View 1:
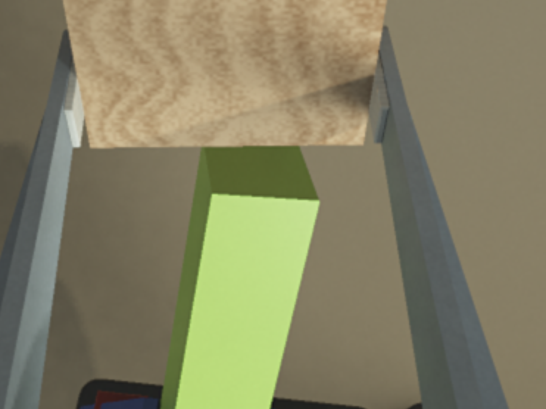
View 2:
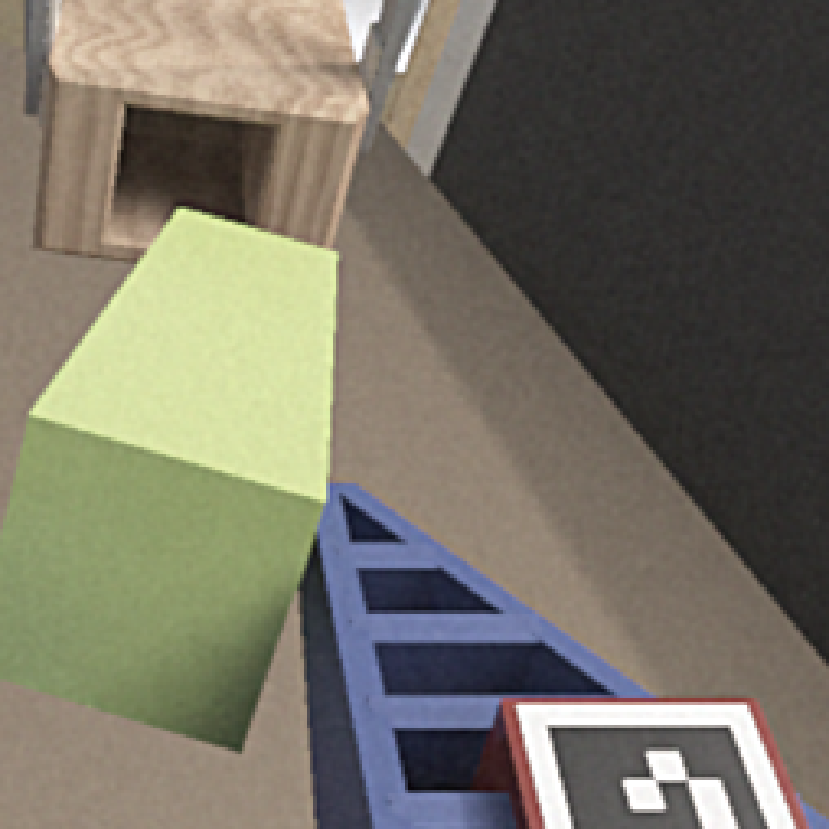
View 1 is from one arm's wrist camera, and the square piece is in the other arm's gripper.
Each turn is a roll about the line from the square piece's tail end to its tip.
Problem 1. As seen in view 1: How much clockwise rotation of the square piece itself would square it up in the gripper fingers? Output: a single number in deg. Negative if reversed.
14
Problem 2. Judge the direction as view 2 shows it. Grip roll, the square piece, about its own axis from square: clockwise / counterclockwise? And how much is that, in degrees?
14° clockwise
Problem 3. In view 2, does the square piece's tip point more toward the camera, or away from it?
Away
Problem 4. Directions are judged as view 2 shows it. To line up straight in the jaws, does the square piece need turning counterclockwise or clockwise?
Counterclockwise
